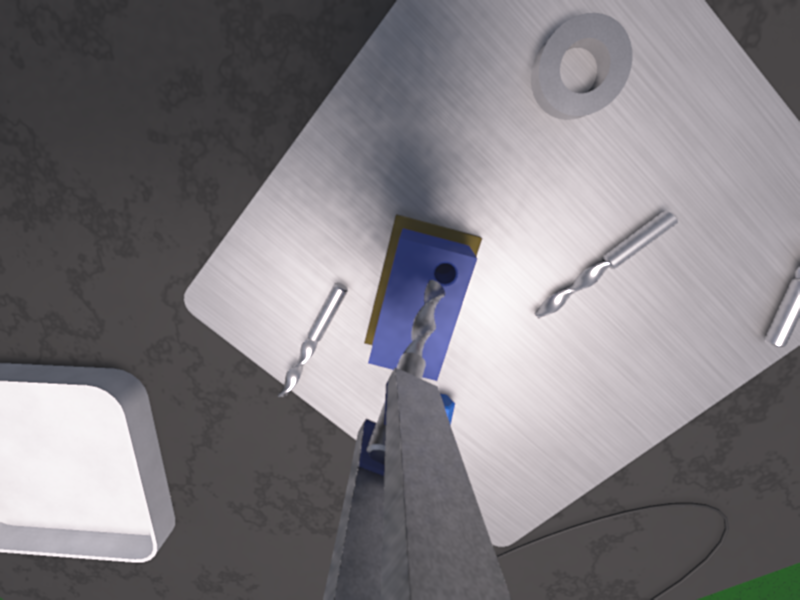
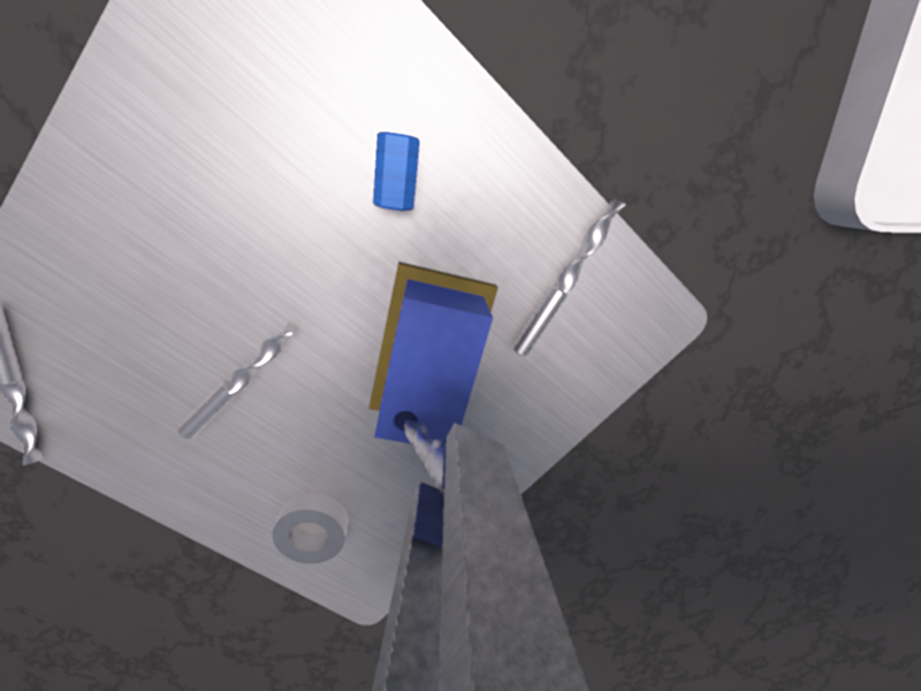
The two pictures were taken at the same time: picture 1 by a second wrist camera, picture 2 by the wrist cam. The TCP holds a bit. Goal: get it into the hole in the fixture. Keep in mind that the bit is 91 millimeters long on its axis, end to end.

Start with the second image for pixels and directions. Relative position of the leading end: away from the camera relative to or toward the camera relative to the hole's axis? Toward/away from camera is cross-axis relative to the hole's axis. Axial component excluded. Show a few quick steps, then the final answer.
The second image: leading end at (414, 427), hole at (405, 422)
The first image: leading end at (436, 286), hole at (445, 274)
Let g be the gap along the axis, d the offset away from the second image's camera, and s the offset to the right in the second image
s ≈ 4.1 mm
In the second image it looks 2.2 mm out along the axis: 0.53 g + 0.85 d - 0.02 s = 2.2
In the first image it looks 5.0 mm out along the axis: 0.25 g - 0.91 d - 0.34 s = 5.0
Solving: g = 10.8 mm, d = -4.1 mm
Final answer: toward

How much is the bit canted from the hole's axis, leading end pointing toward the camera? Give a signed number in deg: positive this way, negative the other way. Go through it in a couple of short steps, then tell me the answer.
Leading end at (414, 427)
50 mm back along its center line: (438, 460)
If it were straight, that would be at (410, 505)
The difference has a component of 38.6 px toward the camera
At about 2.33 px/mm, that's 38.6 / 2.33 = 16.6 mm
Its rear end leans asin(16.6 / 50) = 19° that way, so its leading end points away from the camera
Final answer: -19

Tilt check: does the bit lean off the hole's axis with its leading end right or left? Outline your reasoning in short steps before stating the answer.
Leading end at (414, 427)
50 mm back along its center line: (438, 460)
If it were straight, that would be at (410, 505)
The difference has a component of 24.6 px right
At about 2.87 px/mm, that's 24.6 / 2.87 = 8.6 mm
Its rear end leans asin(8.6 / 50) = 10° that way, so its leading end points left
Final answer: left
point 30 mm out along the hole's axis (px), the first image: (449, 291)
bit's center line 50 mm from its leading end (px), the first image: (413, 359)
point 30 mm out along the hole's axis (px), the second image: (402, 460)
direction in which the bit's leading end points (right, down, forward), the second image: [-0.26, -0.05, 0.96]
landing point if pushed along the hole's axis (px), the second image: (414, 415)
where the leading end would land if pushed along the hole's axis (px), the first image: (436, 280)

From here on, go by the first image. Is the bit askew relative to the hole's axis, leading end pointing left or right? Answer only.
right

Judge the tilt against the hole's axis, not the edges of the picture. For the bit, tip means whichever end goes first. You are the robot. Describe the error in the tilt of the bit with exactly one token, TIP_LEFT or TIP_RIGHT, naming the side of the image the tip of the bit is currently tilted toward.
TIP_RIGHT

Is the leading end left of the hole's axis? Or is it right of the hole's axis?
left

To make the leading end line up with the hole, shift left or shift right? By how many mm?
right, 5.2 mm
